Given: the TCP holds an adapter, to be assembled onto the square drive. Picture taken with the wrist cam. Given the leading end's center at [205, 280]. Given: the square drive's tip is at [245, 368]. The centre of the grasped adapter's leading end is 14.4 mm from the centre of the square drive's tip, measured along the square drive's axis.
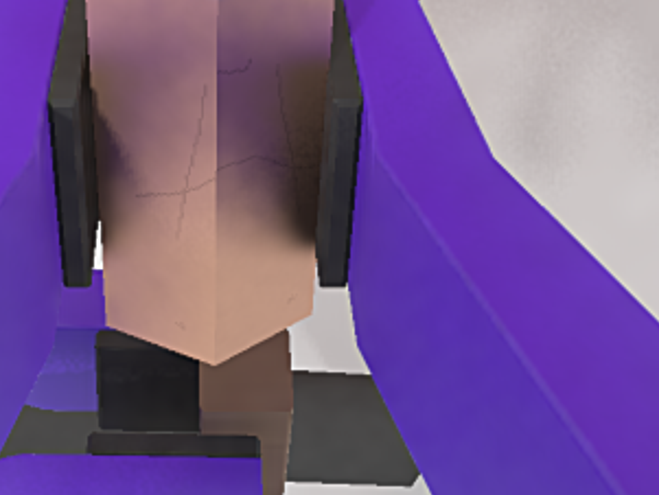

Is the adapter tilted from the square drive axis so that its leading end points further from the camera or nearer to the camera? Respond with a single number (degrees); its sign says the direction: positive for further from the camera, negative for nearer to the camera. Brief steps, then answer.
If it were straight, the adapter would be seen about 33° from end-on
It's seen about 46° from end-on
Its rear end leans 46 - 33 = 13° further from the camera, so its leading end points nearer to the camera
=> -13
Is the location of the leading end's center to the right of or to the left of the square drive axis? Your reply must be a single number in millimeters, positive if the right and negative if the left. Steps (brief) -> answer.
Leading end at [205, 280], square drive at [245, 368]
Gap along the axis ≈ 14.4 mm
Pushed straight on, it lands at [205, 357]
Its miss has a component of 40.3 px to the left
Scale that way ≈ 9.65 px/mm
Offset = 40.3 / 9.65 = 4.2 mm
=> -4.2
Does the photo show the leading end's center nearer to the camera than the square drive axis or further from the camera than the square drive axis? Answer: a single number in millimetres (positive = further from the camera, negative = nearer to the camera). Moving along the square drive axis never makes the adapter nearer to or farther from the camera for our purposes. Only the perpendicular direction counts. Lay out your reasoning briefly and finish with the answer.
Leading end at [205, 280], square drive at [245, 368]
Gap along the axis ≈ 14.4 mm
Pushed straight on, it lands at [205, 357]
Its miss has a component of 9.7 px further from the camera
Scale that way ≈ 8.73 px/mm
Offset = 9.7 / 8.73 = 1.1 mm
=> 1.1
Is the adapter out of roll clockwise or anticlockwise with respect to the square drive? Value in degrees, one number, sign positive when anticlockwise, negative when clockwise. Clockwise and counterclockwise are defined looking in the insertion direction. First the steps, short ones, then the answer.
Across its leading end, its midline runs from [112, 249] to [305, 314]
Matched to the square drive, that would run from [98, 280] to [312, 280]
So it's rolled about 26° clockwise
=> -26
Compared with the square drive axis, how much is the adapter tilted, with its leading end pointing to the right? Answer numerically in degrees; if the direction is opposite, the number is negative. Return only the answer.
0
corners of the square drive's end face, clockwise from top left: [199, 328], [289, 328], [294, 411], [199, 411]
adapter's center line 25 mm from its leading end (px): [205, 59]
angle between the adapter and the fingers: 90°
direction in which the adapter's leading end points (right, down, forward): [0.00, 0.85, 0.53]
